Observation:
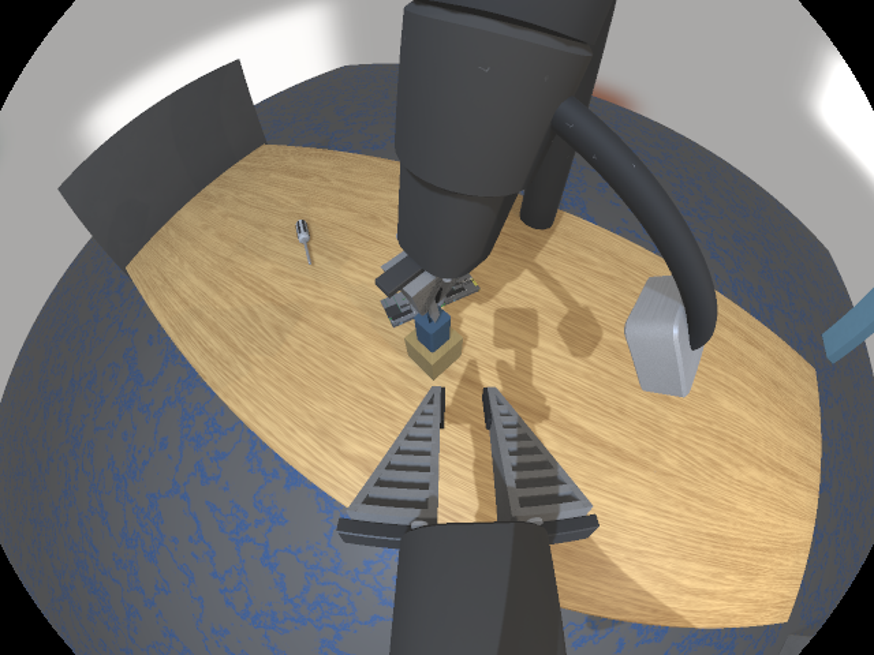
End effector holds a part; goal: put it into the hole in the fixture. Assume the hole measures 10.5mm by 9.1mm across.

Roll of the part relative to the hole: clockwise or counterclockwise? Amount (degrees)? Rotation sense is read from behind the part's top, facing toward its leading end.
Unclear from this view: probably between 12° counterclockwise and 51° counterclockwise. A closer look or another angle would help.
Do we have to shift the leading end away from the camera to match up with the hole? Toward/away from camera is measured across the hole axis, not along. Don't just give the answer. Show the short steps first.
Leading end at (434, 318), hole at (431, 318)
Gap along the axis ≈ 5.4 mm
Pushed straight in, it lands at (435, 321)
Its miss has a component of 3.5 px towards the camera
Scale that way ≈ 0.98 px/mm
Offset = 3.5 / 0.98 = 3.6 mm
=> yes
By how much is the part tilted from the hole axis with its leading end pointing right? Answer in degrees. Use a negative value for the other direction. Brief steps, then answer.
Leading end at (434, 318)
20 mm back along its center line: (431, 306)
If it were straight, that would be at (434, 304)
The difference has a component of 2.7 px left
At about 1.26 px/mm, that's 2.7 / 1.26 = 2.1 mm
Its top leans asin(2.1 / 20) = 6° that way, so its leading end points right
=> 6
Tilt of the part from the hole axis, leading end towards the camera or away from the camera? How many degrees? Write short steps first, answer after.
Leading end at (434, 318)
20 mm back along its center line: (431, 306)
If it were straight, that would be at (434, 304)
The difference has a component of 1.3 px towards the camera
At about 1.04 px/mm, that's 1.3 / 1.04 = 1.2 mm
Its top leans asin(1.2 / 20) = 3° that way, so its leading end points away from the camera
=> away, 3°
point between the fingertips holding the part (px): (429, 304)
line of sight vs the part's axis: 29°
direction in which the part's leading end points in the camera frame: [0.12, 0.44, 0.89]
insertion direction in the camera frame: [0.02, 0.51, 0.86]
